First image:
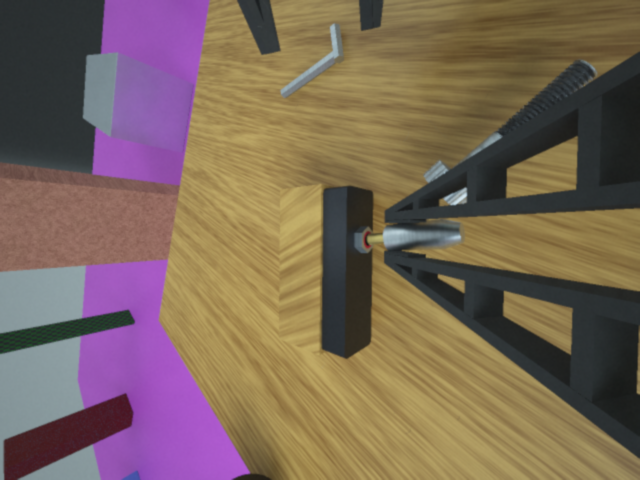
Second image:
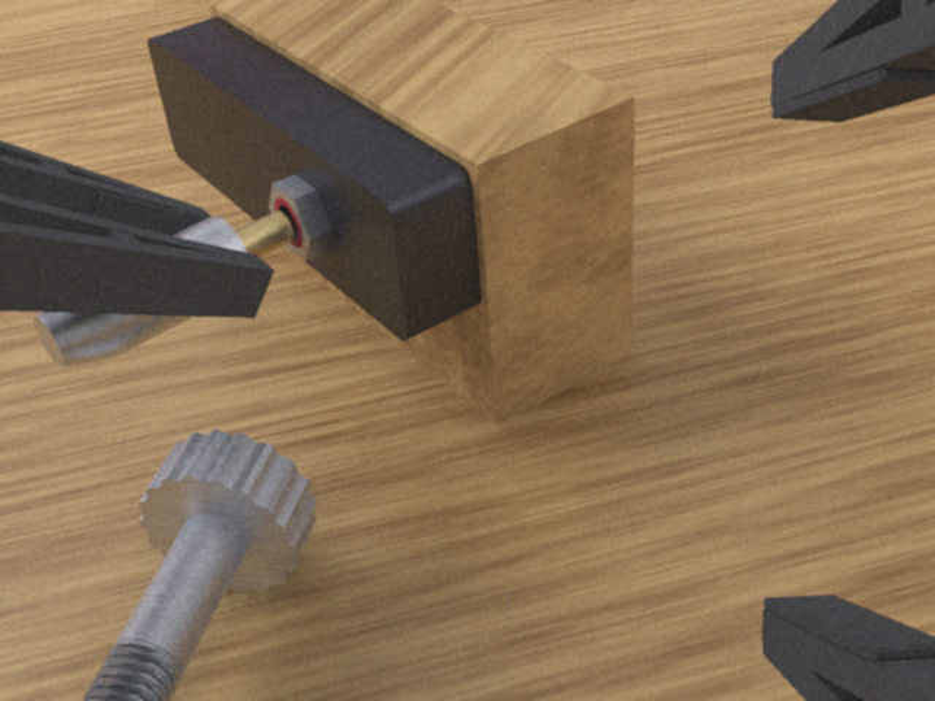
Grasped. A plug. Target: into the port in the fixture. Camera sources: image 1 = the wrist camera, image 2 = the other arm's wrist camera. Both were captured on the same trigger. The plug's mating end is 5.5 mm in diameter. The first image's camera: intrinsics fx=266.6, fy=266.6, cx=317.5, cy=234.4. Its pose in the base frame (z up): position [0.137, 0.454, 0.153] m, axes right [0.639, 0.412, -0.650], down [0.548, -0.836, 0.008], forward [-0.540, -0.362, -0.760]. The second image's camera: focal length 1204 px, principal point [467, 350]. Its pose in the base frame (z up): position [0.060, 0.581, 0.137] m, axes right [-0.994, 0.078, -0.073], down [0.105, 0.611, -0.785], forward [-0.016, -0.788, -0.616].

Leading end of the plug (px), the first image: [368, 239]
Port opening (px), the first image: [368, 239]
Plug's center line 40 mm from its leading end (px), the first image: [457, 233]
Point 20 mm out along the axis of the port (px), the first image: [407, 241]
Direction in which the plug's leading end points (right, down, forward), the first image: [-0.76, 0.07, 0.65]
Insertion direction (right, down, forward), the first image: [-0.76, -0.02, 0.65]
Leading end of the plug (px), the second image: [287, 224]
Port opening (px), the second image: [288, 222]
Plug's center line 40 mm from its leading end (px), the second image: [60, 336]
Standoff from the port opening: 0.0003 m
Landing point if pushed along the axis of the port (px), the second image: [289, 223]
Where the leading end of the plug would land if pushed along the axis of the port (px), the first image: [368, 239]
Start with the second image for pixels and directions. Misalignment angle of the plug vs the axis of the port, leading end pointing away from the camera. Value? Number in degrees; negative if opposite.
+4.6
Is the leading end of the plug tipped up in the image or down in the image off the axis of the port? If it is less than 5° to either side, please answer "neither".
neither
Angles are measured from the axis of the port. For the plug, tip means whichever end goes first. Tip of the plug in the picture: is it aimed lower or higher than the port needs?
higher
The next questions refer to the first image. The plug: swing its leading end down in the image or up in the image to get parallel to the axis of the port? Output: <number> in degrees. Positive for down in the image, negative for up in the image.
-5.5
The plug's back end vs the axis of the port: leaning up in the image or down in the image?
Up
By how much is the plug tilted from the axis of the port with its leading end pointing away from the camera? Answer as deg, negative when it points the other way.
+0.3
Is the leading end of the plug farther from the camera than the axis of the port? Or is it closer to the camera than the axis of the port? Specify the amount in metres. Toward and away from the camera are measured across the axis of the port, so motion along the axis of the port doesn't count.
Farther, 0.0001 m
